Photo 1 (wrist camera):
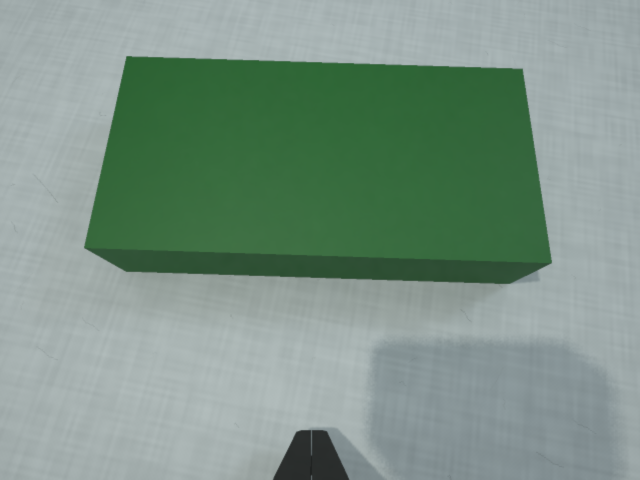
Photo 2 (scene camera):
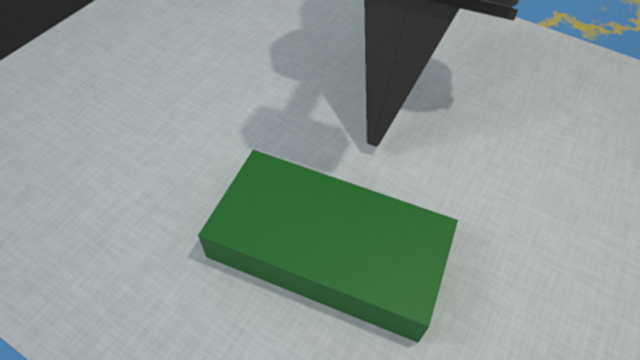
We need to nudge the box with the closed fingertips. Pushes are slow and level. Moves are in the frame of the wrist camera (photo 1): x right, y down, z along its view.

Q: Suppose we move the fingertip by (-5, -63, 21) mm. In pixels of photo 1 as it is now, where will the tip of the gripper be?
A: (298, 214)

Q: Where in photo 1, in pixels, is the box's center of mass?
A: (320, 171)

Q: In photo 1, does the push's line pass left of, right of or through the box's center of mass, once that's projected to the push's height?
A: Left of it

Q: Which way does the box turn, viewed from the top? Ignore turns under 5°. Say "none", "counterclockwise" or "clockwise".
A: clockwise
